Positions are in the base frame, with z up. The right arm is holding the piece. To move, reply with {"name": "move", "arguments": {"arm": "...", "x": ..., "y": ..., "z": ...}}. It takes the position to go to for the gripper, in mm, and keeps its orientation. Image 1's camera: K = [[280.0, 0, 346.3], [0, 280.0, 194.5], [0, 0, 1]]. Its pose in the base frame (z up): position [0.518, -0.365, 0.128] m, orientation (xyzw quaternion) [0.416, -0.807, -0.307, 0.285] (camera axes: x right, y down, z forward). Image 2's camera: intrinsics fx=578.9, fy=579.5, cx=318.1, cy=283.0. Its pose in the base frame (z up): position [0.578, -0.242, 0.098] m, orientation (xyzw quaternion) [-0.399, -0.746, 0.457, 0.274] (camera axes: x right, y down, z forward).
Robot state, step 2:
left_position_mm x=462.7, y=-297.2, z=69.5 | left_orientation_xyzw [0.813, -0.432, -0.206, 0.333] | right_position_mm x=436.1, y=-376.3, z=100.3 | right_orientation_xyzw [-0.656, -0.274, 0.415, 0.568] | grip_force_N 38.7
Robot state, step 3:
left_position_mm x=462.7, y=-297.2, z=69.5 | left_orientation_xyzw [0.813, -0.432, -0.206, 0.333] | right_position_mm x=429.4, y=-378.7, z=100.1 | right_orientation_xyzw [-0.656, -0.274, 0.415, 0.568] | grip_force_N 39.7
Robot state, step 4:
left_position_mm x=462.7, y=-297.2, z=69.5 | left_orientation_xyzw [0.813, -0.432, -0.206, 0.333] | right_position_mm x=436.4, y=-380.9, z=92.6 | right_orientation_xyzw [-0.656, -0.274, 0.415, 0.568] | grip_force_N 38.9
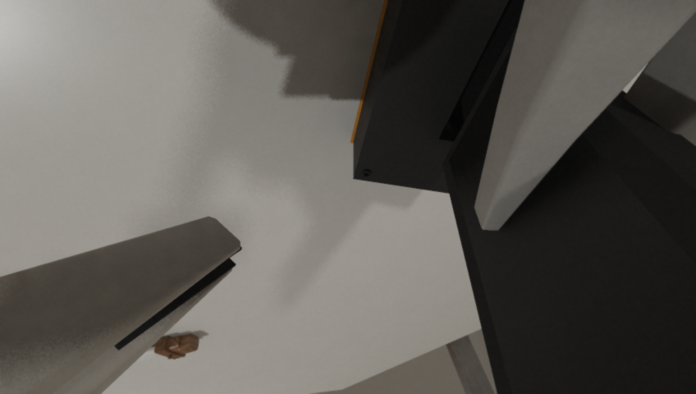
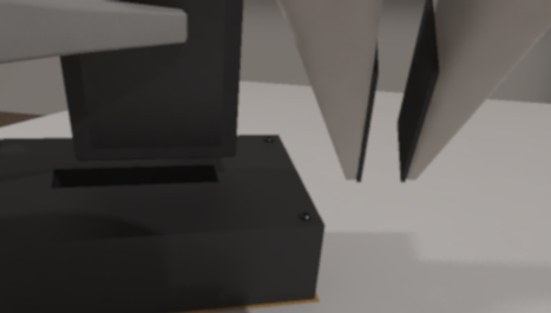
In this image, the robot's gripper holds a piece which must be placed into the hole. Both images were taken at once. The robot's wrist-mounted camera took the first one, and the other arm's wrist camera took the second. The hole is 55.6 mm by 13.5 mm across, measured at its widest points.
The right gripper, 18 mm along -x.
{"name": "move", "arguments": {"arm": "right", "x": 418.4, "y": -380.9, "z": 92.6}}

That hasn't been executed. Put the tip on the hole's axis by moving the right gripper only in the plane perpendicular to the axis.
{"name": "move", "arguments": {"arm": "right", "x": 442.4, "y": -385.4, "z": 92.5}}

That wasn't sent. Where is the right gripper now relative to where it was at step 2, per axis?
x=0.3, y=-4.6, z=-7.7
